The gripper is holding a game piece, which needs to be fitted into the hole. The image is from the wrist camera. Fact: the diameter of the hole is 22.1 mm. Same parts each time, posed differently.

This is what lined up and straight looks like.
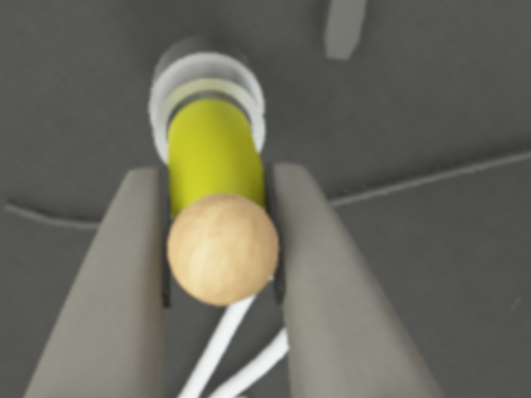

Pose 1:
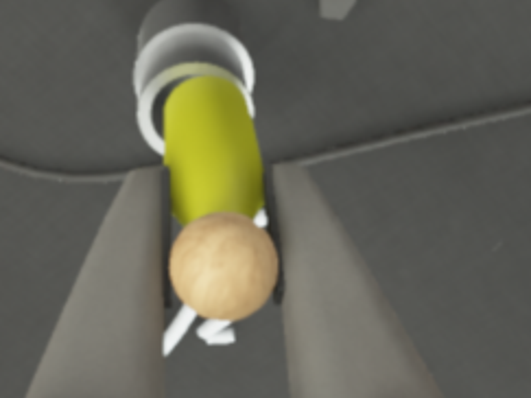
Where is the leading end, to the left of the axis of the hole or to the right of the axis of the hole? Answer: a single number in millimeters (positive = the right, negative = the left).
2.9

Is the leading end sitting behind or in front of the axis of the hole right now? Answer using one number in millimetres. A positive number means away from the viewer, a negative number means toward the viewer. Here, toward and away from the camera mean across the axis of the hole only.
-0.7

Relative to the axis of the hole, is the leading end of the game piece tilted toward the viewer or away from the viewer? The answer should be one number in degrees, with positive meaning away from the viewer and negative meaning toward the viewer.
0

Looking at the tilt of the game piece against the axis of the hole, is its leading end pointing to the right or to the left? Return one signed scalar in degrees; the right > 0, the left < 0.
-1
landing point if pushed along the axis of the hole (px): [206, 111]
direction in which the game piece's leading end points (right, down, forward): [-0.03, -0.50, 0.87]
